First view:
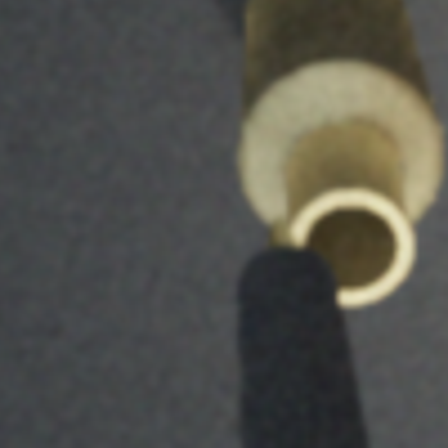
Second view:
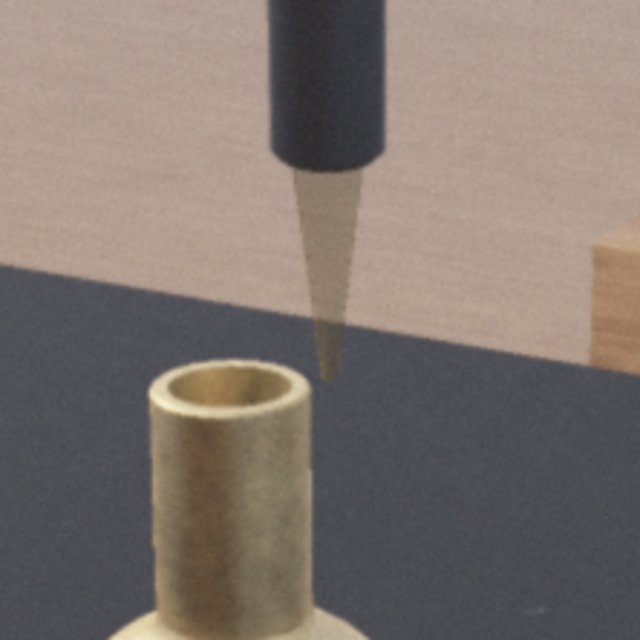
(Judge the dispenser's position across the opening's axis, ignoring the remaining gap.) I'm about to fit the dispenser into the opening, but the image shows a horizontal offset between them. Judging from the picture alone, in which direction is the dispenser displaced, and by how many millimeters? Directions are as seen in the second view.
Right, 12.0 mm.
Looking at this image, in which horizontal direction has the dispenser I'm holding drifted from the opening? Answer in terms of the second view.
To the right.
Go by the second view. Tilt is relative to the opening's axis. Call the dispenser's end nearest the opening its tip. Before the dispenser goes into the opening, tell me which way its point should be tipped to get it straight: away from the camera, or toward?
Toward
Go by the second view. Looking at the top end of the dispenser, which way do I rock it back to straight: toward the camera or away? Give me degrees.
Away from the camera, 5.7°
